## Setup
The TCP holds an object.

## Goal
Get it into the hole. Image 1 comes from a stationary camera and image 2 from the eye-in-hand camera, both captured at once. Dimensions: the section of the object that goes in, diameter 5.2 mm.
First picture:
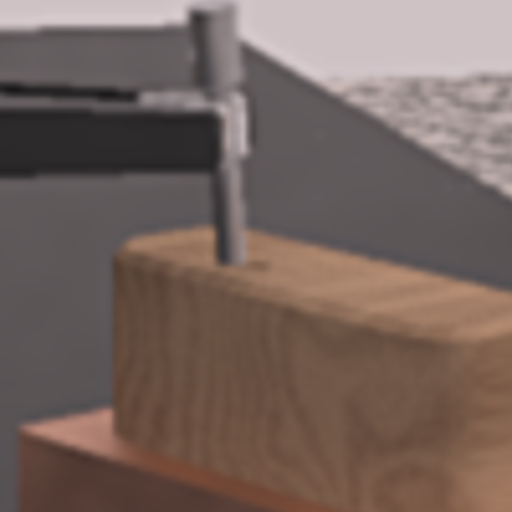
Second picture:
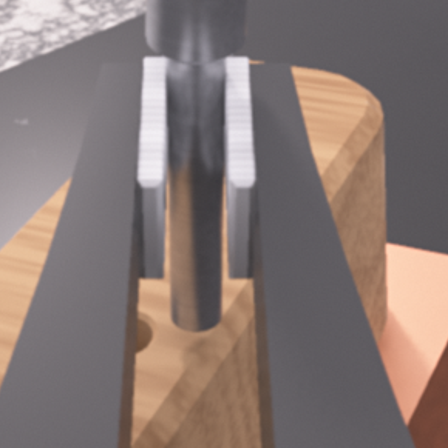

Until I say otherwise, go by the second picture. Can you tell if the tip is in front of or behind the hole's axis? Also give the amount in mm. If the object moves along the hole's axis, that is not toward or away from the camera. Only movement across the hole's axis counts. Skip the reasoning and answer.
in front, 1.3 mm

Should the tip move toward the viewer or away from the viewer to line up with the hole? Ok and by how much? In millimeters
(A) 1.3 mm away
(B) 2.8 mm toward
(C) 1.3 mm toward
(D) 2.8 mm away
A

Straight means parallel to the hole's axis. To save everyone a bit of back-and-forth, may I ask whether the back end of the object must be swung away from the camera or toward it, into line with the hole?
Away
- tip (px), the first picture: (231, 262)
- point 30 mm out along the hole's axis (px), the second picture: (78, 70)
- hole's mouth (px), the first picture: (250, 265)
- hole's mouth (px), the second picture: (120, 333)
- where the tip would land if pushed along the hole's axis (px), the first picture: (231, 273)
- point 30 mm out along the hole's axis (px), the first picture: (253, 94)
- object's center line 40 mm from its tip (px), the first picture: (214, 34)
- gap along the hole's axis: 2.0 mm
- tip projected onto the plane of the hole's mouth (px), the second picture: (198, 330)
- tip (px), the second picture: (196, 314)

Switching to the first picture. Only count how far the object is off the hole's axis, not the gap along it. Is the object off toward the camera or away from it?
toward

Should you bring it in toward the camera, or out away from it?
Out away from it

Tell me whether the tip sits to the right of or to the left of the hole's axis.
left
